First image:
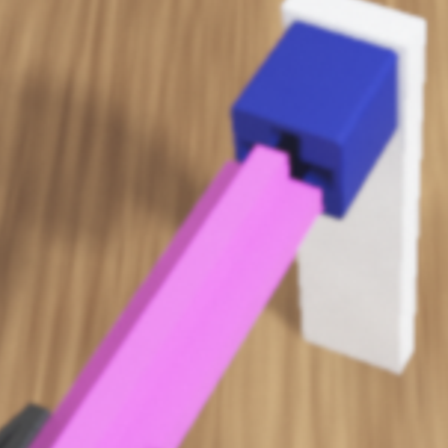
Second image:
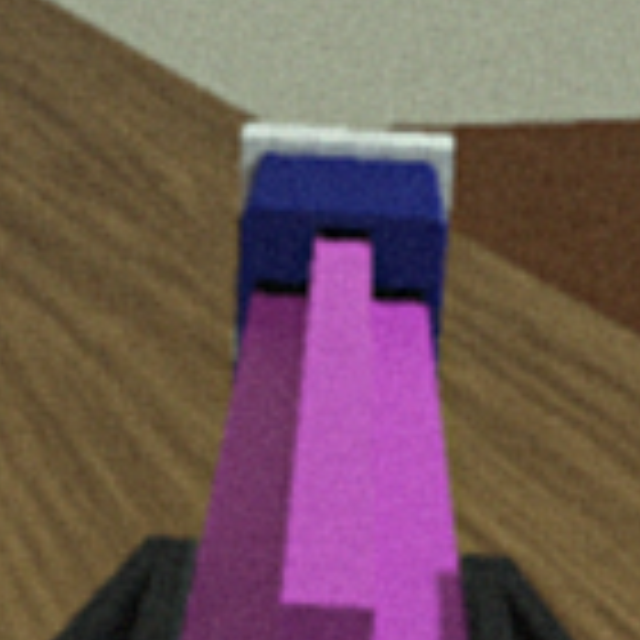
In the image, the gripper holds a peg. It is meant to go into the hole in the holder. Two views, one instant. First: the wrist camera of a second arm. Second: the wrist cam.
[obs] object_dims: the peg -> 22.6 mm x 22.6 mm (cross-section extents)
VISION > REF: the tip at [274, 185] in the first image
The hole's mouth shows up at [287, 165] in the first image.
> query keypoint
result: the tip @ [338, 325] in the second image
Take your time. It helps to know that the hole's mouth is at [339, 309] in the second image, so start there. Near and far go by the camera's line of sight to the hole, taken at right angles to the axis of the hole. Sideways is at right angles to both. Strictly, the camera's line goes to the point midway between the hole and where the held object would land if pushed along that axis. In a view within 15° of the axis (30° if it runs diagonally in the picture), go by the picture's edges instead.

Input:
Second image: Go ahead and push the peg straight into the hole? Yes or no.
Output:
Yes. It's lined up and straight, so slide it straight in.
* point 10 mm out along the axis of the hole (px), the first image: [267, 196]
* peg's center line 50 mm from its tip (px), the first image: [165, 353]
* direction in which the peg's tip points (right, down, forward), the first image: [0.37, -0.73, 0.57]
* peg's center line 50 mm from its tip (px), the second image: [331, 488]
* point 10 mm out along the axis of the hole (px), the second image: [338, 334]
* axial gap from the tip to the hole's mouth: 6 mm
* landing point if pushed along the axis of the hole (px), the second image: [338, 309]
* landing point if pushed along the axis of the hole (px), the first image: [287, 165]

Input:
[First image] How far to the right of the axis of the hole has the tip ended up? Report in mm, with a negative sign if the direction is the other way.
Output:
0
